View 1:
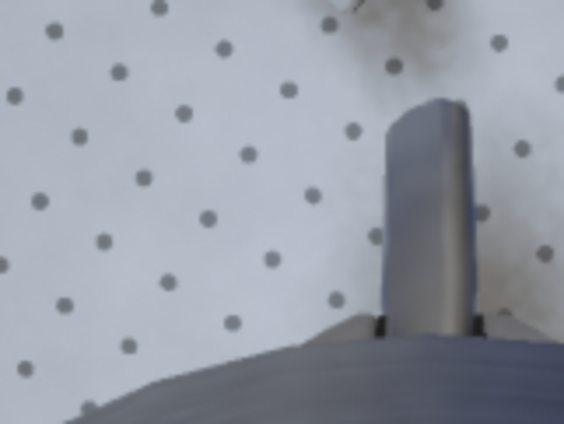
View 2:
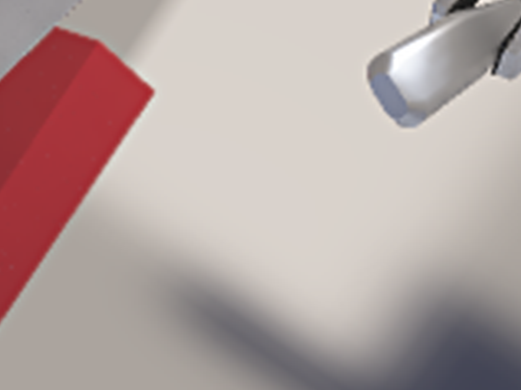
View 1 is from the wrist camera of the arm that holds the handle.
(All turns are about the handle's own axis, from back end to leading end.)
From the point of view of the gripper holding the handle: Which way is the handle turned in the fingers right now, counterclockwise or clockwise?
counterclockwise
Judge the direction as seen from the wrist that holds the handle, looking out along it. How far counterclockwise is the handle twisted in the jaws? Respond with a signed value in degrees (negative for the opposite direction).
29
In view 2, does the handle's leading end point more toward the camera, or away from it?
toward
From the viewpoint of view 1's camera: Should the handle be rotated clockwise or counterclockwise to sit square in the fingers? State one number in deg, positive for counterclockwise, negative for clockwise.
-29
